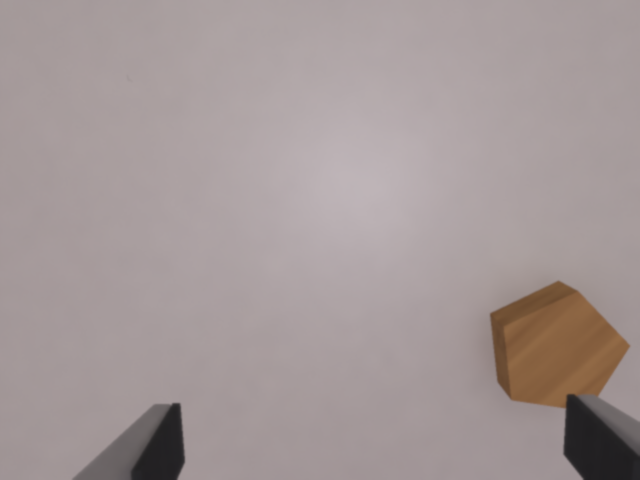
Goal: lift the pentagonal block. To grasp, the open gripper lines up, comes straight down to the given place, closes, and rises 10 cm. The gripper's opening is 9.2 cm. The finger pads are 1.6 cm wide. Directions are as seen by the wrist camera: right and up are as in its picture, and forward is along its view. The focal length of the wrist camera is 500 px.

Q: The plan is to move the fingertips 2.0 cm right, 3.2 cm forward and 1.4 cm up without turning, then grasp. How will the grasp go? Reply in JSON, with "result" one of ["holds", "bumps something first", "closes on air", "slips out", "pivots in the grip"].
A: {"result": "bumps something first"}
